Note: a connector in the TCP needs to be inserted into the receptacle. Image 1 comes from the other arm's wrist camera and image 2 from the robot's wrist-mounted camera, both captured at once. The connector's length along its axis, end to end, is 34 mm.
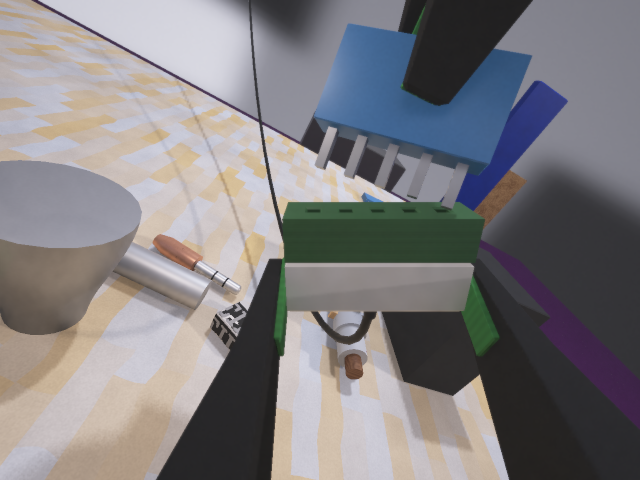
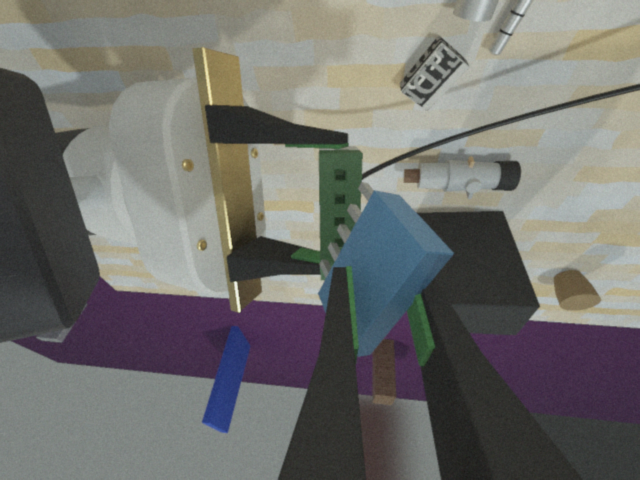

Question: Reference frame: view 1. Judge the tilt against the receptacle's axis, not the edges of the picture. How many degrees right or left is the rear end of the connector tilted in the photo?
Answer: 16° right.
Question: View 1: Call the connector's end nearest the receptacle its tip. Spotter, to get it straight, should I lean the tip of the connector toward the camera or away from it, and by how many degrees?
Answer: Away from the camera, 24°
